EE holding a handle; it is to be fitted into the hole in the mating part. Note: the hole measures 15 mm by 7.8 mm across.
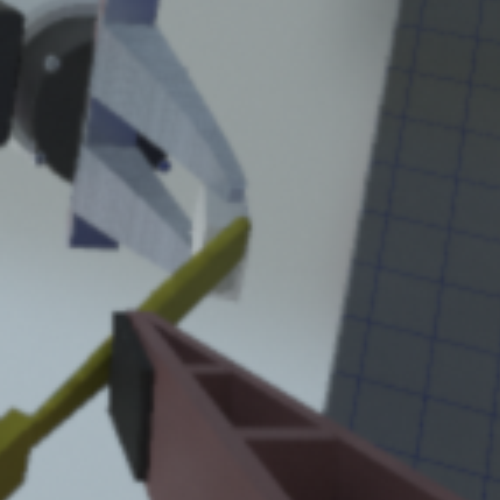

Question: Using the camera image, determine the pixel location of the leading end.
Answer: (244, 234)

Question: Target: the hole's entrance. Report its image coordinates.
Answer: (222, 263)

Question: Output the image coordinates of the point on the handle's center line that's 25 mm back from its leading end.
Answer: (207, 269)

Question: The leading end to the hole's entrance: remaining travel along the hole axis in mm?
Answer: 12 mm

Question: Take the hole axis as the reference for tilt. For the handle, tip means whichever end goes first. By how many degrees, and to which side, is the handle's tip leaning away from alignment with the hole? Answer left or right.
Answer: 20 degrees, right

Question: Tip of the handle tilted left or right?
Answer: Right

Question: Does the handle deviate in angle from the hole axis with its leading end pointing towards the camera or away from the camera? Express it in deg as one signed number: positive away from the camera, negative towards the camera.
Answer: 5

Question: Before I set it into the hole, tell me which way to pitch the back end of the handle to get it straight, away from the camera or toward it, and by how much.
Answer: Away from the camera by 5°

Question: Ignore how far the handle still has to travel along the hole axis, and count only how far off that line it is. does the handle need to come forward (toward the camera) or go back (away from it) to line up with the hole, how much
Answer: back, 11 mm

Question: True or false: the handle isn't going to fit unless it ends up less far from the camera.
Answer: False

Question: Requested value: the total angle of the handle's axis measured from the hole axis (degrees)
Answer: 20
